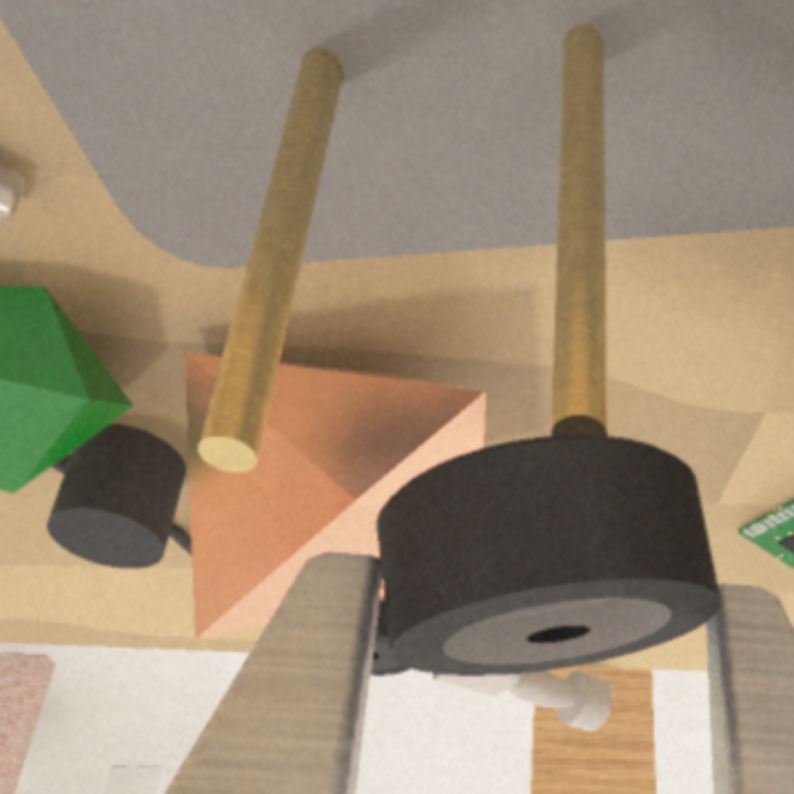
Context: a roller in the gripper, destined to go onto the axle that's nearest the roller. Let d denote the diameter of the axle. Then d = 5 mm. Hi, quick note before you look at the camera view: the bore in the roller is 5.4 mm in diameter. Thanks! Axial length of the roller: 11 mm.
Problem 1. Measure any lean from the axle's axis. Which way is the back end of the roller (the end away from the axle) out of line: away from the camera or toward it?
Away from the camera

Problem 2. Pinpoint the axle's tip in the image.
[579, 434]

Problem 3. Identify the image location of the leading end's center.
[538, 506]

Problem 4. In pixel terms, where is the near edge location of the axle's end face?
[580, 414]

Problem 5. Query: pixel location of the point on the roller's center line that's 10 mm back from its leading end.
[556, 618]

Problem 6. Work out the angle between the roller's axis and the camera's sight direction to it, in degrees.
68

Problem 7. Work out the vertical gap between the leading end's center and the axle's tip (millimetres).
7.9

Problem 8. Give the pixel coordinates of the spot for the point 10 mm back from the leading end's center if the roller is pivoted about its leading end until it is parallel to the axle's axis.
[534, 608]

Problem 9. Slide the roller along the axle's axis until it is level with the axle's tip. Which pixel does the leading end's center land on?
[540, 434]
